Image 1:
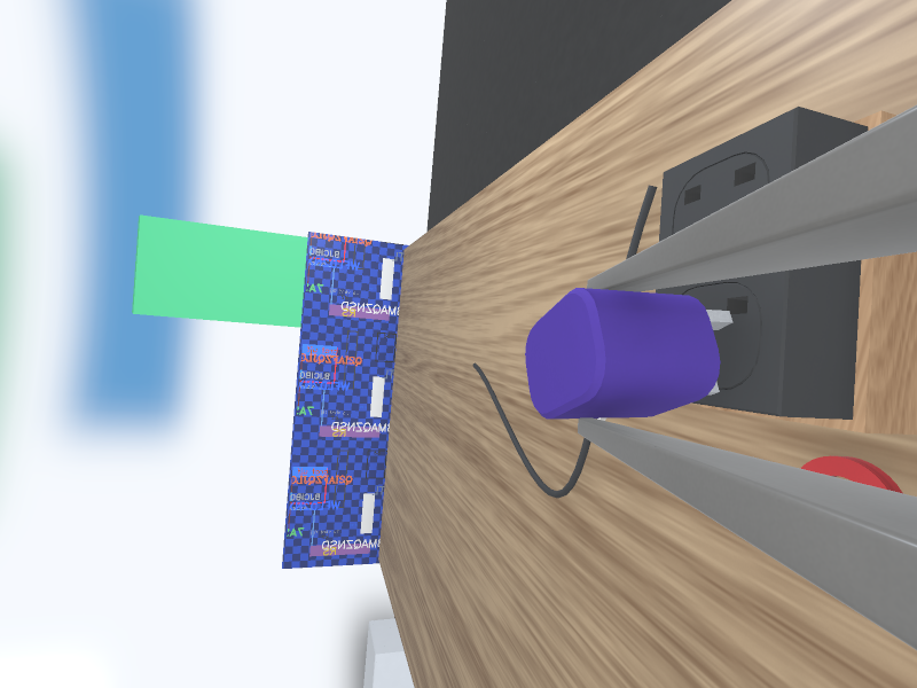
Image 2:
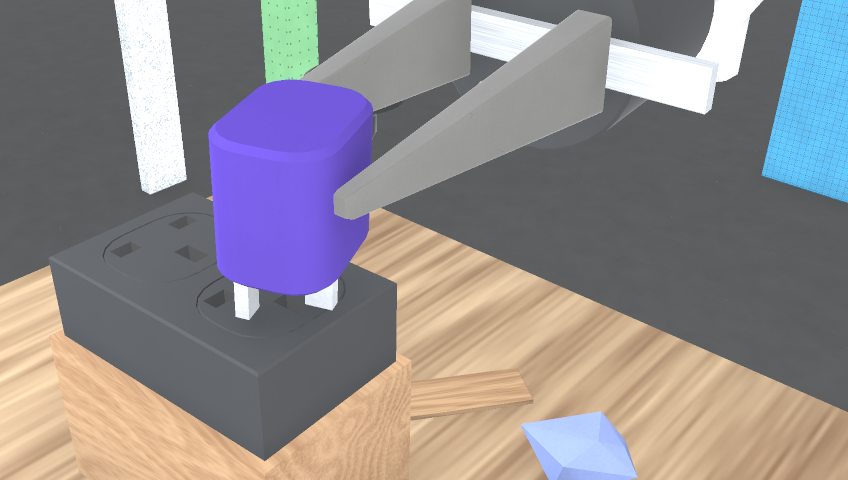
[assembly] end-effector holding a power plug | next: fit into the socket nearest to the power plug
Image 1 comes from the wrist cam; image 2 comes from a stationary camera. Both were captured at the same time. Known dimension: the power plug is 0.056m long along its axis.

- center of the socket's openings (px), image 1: [707, 336]
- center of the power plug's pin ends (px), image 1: [706, 360]
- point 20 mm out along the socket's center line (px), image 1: [658, 331]
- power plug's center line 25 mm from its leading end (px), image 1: [643, 358]
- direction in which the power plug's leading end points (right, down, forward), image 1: [0.96, 0.03, 0.29]
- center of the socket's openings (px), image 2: [272, 293]
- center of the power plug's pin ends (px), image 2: [296, 298]
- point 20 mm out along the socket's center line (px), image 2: [268, 232]
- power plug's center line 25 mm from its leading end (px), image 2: [295, 221]
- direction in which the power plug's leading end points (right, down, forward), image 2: [-0.06, 0.84, 0.53]
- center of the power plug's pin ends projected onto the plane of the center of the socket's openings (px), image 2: [296, 301]
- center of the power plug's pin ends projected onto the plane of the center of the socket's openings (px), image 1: [709, 360]

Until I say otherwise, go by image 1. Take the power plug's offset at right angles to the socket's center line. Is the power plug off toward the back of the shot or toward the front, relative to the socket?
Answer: Toward the front

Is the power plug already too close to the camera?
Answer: Yes

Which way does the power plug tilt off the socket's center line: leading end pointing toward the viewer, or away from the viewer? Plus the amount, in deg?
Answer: 0°

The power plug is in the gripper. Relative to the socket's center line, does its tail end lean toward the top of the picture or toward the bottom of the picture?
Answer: down

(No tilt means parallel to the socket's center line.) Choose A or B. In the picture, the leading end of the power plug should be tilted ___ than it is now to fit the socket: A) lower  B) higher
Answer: A

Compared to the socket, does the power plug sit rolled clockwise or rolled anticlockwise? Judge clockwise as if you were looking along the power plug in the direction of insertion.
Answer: anticlockwise

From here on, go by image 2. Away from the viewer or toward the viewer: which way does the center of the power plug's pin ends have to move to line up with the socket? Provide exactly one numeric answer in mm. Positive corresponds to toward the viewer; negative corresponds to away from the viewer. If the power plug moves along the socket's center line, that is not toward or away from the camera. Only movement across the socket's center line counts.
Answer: -5.0

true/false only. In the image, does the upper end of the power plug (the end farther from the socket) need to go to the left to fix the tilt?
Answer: true

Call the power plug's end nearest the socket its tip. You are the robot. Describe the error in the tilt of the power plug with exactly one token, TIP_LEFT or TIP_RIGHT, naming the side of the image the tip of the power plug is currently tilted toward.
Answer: TIP_LEFT
